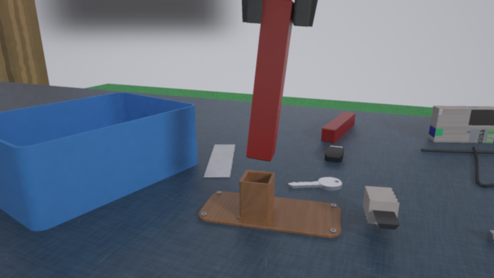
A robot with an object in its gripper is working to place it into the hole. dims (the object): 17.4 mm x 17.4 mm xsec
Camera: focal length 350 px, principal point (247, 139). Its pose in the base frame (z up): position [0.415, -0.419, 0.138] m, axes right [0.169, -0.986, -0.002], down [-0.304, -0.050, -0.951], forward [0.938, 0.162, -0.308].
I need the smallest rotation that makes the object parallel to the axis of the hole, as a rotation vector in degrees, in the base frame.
[-6, -2, 0]
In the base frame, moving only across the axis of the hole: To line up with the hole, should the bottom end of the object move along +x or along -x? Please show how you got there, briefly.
Move right ≈ -2.1 mm, along [0.13, -0.99, 0.00]
Move farther from the camera ≈ 6.9 mm, along [0.99, 0.13, 0.00]
x: -2.1 × 0.13 + 6.9 × 0.99 = 6.6 mm
=> +x
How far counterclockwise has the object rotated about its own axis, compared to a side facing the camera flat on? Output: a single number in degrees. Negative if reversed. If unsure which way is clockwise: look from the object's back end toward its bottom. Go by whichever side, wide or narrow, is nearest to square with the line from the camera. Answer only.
-8
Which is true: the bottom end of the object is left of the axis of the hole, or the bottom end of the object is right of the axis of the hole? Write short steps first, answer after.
Bottom at (260, 156), hole at (257, 176)
Gap along the axis ≈ 18.7 mm
Pushed straight in, it lands at (260, 180)
Its miss has a component of 2.9 px right
Scale that way ≈ 1.38 px/mm
Offset = 2.9 / 1.38 = 2.1 mm
=> Right
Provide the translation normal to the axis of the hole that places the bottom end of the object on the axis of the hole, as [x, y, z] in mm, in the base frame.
[6.6, 3.0, 0.0]
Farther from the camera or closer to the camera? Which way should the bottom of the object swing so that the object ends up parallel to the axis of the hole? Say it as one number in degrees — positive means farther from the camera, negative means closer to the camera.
1
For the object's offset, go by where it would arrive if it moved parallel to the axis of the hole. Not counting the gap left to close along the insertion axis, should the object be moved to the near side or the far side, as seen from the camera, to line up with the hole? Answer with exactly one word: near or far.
far
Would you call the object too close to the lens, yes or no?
Yes
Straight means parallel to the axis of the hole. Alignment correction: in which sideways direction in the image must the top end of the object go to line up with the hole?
Left
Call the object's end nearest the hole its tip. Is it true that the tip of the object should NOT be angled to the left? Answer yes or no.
yes
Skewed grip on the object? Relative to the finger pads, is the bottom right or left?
Left
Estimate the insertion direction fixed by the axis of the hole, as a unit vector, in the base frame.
[0.00, 0.00, -1.00]
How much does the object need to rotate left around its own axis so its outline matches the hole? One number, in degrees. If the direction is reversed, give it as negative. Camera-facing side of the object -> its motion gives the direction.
1
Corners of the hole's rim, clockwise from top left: (248, 171), (271, 173), (267, 183), (242, 180)
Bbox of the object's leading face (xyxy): [247, 151, 273, 161]
